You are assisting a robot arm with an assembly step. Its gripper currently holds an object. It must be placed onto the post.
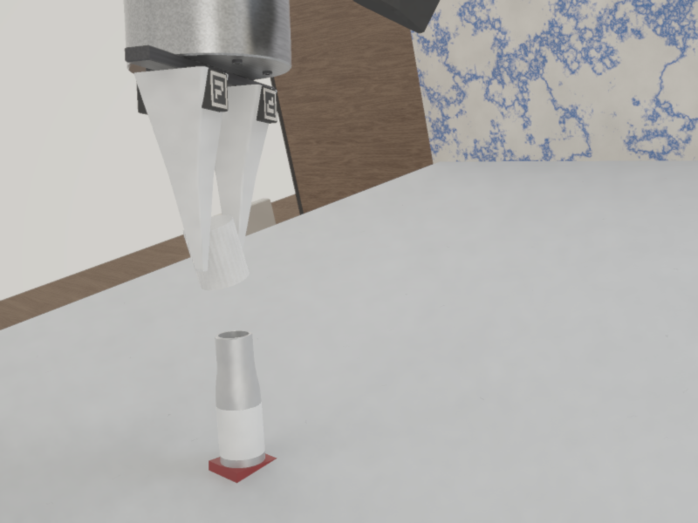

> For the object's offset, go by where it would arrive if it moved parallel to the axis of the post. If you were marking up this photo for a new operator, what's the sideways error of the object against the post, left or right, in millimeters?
Left, 2 mm
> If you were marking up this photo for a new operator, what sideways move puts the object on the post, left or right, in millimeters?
Right, 2 mm
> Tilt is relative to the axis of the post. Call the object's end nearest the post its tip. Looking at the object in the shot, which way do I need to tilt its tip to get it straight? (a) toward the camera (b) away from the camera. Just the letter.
a
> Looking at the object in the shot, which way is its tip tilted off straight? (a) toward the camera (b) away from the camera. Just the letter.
b
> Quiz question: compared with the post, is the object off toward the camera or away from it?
Away from it
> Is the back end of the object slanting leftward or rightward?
It slants leftward.
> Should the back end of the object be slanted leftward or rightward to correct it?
It should be slanted rightward.
